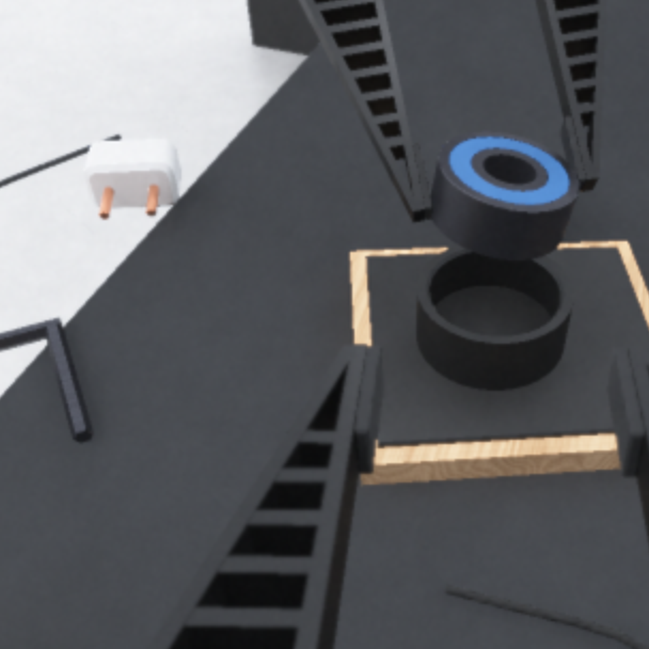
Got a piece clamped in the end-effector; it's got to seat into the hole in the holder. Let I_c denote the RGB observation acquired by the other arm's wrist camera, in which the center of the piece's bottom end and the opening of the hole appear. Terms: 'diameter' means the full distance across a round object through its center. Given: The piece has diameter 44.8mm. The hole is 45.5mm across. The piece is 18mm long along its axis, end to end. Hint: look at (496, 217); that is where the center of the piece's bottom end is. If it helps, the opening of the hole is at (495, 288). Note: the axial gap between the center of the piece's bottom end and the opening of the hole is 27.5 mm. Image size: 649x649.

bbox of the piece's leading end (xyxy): [428, 179, 563, 260]
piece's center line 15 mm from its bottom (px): (507, 176)
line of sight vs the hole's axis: 50 degrees
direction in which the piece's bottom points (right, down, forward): [-0.18, 0.68, 0.71]
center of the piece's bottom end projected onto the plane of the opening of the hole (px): (490, 283)
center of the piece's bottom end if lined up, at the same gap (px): (502, 222)
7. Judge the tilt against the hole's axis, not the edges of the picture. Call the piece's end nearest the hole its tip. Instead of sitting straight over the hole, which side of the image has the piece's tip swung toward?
Left
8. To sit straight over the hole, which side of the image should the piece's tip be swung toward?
Right
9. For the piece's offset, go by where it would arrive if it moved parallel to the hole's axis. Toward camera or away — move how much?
2.7 mm toward the camera.
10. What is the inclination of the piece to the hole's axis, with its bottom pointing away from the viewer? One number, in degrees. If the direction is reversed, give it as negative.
-3
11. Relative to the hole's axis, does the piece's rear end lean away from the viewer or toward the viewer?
away
